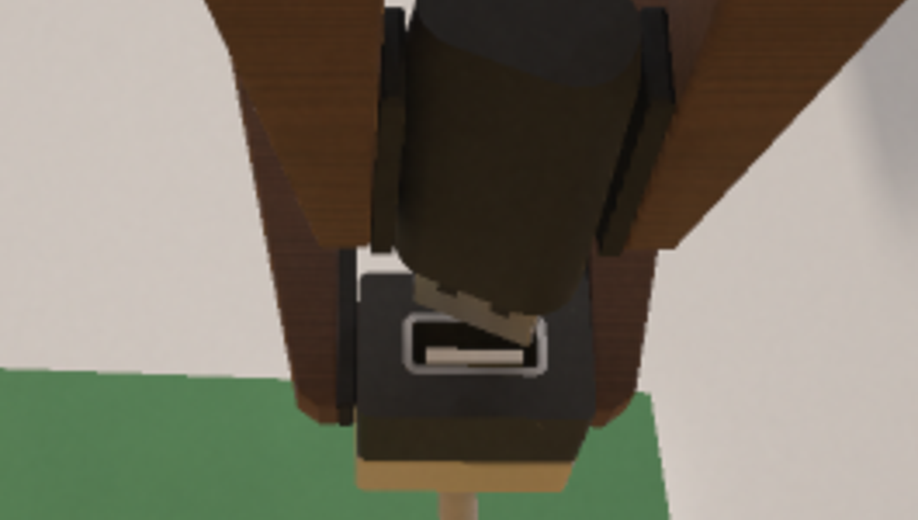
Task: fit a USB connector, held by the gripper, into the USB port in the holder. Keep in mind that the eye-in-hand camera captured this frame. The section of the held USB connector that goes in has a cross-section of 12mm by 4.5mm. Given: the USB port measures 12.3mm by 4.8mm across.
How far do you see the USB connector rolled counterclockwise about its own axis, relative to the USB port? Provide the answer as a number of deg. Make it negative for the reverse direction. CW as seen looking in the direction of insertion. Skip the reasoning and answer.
-24
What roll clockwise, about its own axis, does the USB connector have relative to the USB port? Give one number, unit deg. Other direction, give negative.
24
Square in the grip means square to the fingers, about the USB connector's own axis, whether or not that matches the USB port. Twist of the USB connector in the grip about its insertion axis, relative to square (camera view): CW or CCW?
CW
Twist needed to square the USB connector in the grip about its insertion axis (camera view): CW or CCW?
CCW
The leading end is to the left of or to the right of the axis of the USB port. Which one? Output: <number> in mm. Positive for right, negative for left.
-0.5
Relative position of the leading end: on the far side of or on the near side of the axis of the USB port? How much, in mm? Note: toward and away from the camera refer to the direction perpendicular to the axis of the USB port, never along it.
1.8 mm to the far side
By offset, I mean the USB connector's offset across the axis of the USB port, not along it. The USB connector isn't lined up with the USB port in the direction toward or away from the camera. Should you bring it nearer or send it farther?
Nearer
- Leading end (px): (478, 305)
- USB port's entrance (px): (475, 344)
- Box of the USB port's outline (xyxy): [412, 321, 539, 367]
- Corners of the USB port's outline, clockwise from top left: (412, 321), (536, 322), (539, 367), (412, 366)
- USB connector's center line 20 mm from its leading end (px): (494, 209)
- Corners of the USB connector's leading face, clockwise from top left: (429, 263), (545, 309), (528, 348), (411, 302)
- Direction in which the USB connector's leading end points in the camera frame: [0.05, 0.42, 0.91]
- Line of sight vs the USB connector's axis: 25°
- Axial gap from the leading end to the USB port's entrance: 5.2 mm
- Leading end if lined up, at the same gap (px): (479, 322)
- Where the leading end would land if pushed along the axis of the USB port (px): (473, 327)
